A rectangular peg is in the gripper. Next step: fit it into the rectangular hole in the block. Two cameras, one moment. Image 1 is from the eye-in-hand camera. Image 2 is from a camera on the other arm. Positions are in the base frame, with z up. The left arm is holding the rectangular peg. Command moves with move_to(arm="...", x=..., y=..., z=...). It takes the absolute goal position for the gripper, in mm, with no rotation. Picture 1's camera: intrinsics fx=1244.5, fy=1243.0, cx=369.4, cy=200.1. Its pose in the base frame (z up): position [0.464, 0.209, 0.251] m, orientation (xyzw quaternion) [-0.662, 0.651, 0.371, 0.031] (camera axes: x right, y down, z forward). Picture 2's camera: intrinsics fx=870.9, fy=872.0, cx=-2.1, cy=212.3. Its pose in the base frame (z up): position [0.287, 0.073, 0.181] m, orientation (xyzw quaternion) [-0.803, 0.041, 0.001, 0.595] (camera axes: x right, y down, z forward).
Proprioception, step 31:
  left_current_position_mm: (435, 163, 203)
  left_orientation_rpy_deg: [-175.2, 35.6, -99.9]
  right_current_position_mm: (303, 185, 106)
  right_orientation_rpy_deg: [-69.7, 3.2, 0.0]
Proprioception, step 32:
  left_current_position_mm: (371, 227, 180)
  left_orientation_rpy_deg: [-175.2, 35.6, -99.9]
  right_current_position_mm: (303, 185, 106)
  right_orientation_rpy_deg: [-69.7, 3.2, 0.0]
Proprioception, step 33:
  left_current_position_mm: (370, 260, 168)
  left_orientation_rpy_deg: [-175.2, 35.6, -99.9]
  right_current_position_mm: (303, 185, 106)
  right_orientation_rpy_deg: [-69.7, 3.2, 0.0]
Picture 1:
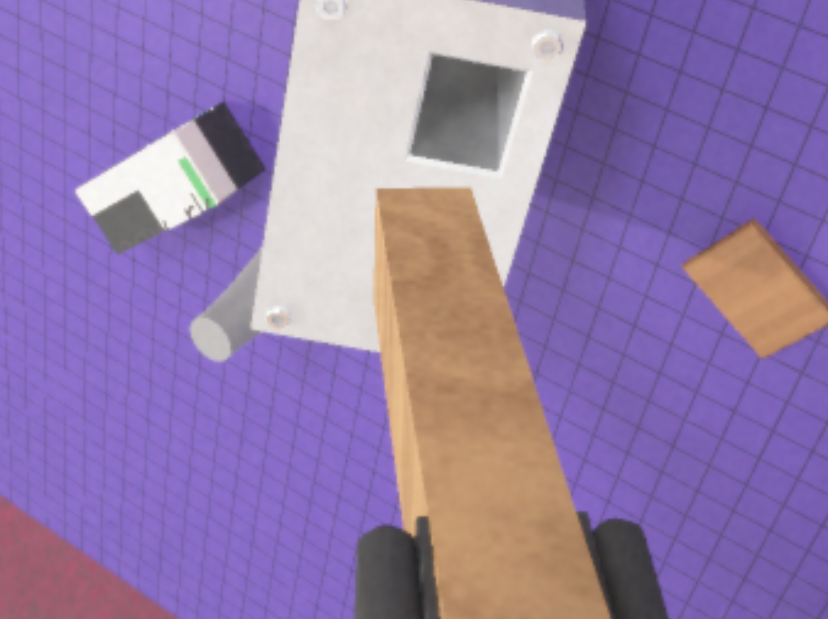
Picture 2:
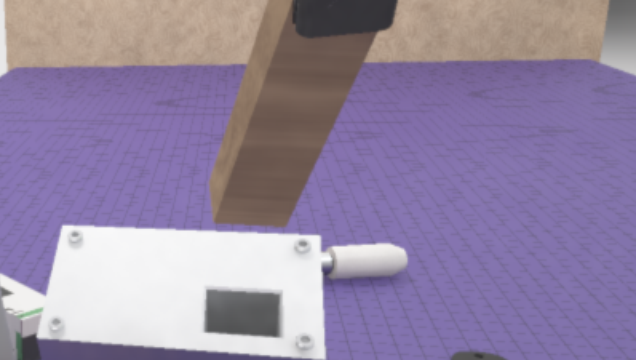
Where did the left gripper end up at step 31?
(435, 163, 203)

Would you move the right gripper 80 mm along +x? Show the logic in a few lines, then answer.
Now at (303, 185, 106)
Move by (80, 0, 0)
x: 303 + 80 = 383
y: 185 + 0 = 185
z: 106 + 0 = 106
=> move_to(arm="right", x=383, y=185, z=106)
